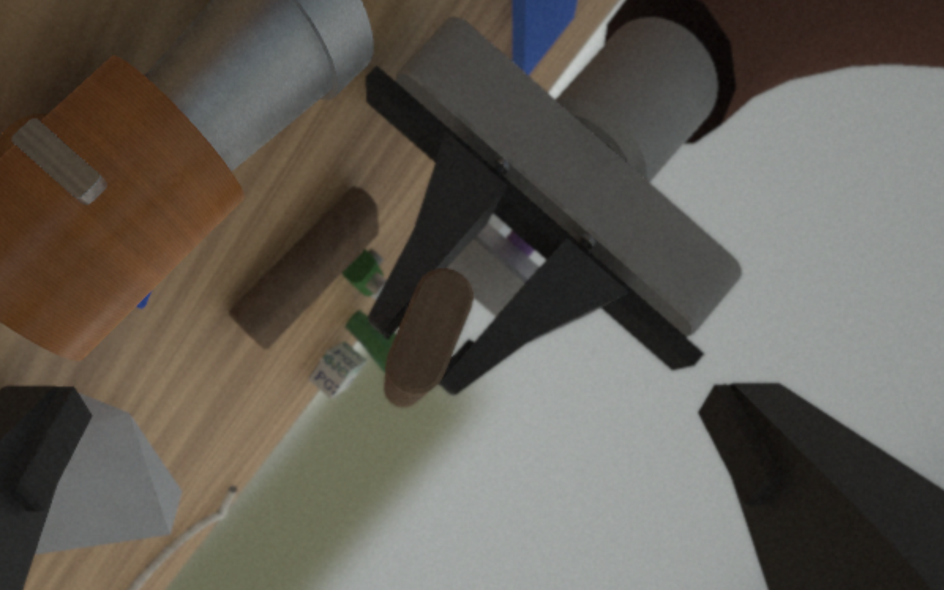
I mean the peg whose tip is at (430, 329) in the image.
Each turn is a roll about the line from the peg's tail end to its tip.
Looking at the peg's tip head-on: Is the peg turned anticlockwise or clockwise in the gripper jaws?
Anticlockwise
